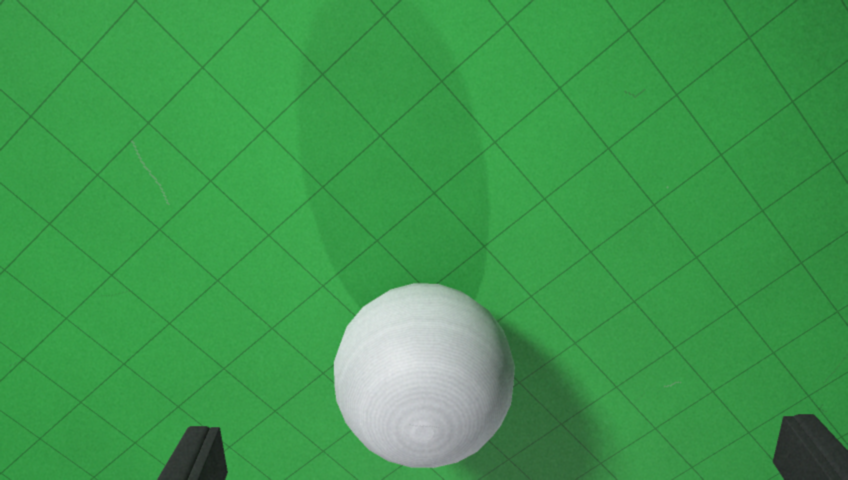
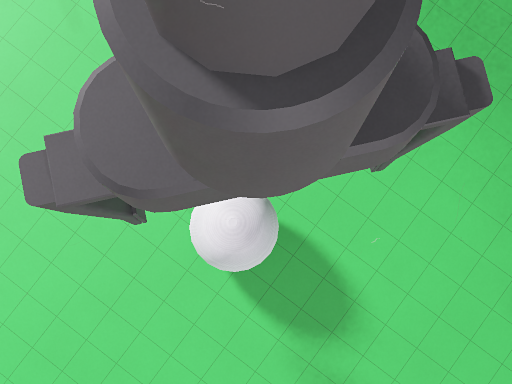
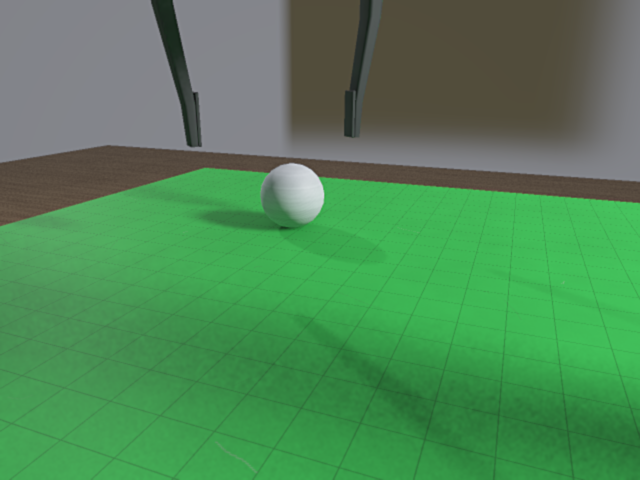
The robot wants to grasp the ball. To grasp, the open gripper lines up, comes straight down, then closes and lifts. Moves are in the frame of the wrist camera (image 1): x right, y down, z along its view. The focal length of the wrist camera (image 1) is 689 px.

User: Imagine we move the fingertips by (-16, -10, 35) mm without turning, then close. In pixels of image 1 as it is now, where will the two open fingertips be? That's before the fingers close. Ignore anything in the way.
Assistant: (202, 364) and (637, 355)

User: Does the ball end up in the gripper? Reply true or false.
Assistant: true

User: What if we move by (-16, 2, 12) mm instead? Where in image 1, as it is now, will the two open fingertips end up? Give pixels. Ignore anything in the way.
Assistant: (167, 439) and (671, 429)

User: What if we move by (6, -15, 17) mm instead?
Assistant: (277, 356) and (766, 346)

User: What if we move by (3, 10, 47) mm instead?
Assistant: (288, 432) and (693, 424)

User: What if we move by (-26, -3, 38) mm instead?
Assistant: (163, 389) and (591, 380)

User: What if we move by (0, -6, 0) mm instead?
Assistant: (224, 417) and (776, 406)
